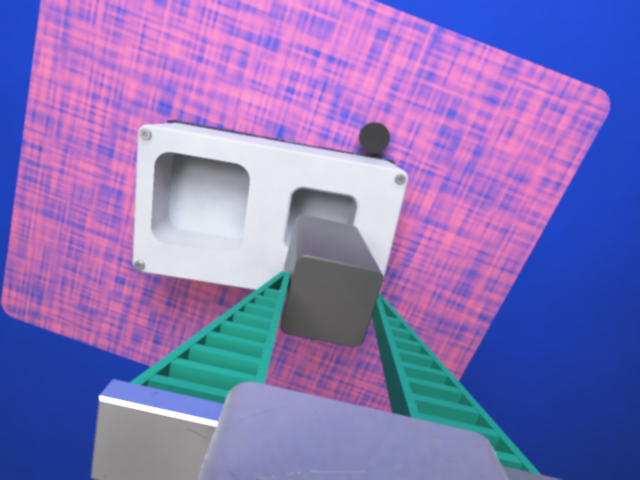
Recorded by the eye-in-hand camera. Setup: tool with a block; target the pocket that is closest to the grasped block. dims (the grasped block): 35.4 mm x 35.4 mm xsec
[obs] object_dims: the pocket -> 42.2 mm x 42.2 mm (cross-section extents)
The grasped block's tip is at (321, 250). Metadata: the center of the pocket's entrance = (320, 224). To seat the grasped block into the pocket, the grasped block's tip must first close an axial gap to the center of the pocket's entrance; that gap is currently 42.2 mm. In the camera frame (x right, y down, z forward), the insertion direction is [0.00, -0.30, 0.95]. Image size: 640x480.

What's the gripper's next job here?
Tilt the block's rear end 3 degrees to the left, pivoting on its tip. Roll it 4 degrees anticlockwise, as seen from its rear end. Move the block 3.3 mm toward the viewer. Then slide it straight in.
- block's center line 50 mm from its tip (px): (328, 289)
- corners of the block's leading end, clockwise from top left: (297, 214), (359, 228), (343, 284), (283, 272)
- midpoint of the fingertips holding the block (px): (330, 289)
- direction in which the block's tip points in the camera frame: [-0.05, -0.32, 0.95]
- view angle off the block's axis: 20 degrees
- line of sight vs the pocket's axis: 15 degrees
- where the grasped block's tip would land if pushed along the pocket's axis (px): (319, 229)
